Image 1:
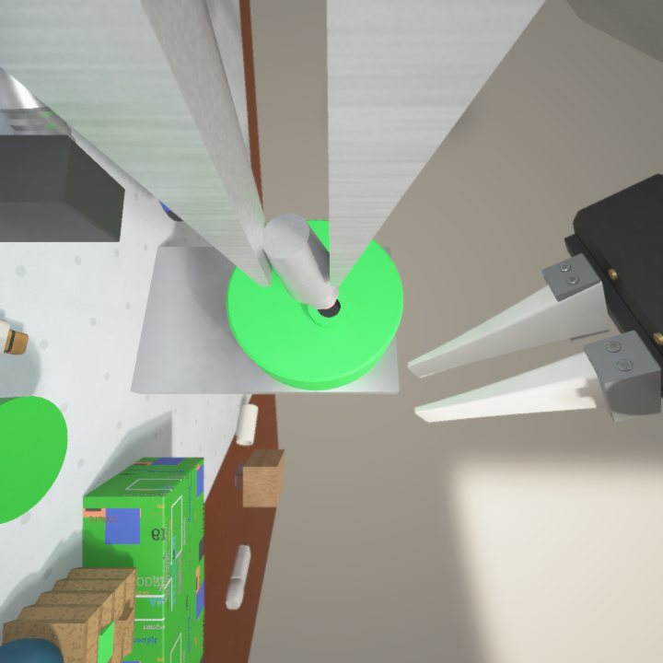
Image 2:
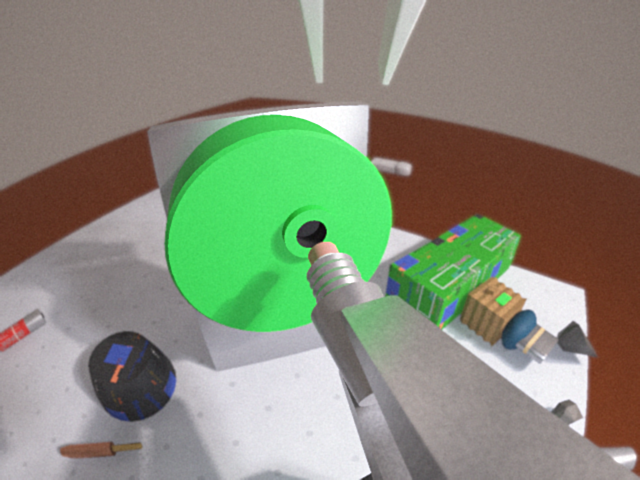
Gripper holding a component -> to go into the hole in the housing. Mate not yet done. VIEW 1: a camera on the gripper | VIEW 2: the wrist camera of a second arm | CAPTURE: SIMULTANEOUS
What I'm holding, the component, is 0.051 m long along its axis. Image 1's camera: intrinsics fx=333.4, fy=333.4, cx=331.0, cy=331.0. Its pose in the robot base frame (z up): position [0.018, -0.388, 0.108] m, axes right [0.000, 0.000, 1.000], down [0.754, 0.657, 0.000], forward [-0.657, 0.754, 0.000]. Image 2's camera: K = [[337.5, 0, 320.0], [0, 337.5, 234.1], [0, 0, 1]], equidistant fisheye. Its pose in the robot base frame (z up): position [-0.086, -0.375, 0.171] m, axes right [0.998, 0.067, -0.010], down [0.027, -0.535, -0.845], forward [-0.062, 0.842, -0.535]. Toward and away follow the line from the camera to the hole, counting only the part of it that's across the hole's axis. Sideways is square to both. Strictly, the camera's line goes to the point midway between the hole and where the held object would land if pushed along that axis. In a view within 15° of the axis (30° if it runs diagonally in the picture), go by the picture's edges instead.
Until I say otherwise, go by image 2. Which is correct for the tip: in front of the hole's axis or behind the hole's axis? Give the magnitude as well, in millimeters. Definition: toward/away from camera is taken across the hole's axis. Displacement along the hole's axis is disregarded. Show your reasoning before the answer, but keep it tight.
Image 2: tip at (321, 252), hole at (311, 234)
Image 1: tip at (325, 299), hole at (328, 306)
Let g be the gap along the axis, d the offset away from image 2's camera, and s the offset to the right in image 2
s ≈ -0.2 mm
In image 2 it looks 6.7 mm out along the axis: 0.59 g + 0.81 d = 6.7
In image 1 it looks -1.4 mm across the axis (right is positive): -0.92 d + 0.39 s = -1.4
Solving: g = 9.4 mm, d = 1.4 mm
Answer: behind, 1.4 mm

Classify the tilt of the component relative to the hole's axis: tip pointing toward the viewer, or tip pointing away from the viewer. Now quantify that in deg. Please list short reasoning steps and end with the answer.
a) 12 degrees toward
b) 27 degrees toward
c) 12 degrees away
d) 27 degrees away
Tip at (321, 252)
20 mm back along its center line: (343, 299)
If it were straight, that would be at (344, 289)
The difference has a component of 9.8 px away from the viewer
At about 2.28 px/mm, that's 9.8 / 2.28 = 4.3 mm
Its tail end leans asin(4.3 / 20) = 12° that way, so its tip points toward the viewer
Answer: a
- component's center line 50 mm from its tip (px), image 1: (286, 237)
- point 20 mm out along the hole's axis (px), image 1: (328, 288)
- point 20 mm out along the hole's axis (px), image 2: (331, 267)
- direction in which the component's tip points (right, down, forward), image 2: [-0.33, -0.68, 0.65]
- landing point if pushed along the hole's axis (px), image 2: (313, 237)
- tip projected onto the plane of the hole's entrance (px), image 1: (325, 307)
